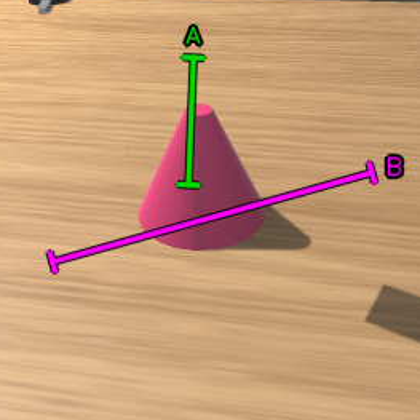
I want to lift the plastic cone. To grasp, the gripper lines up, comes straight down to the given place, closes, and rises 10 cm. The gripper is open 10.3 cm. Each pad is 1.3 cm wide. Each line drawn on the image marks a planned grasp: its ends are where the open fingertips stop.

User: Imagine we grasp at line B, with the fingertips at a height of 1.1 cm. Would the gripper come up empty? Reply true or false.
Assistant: true
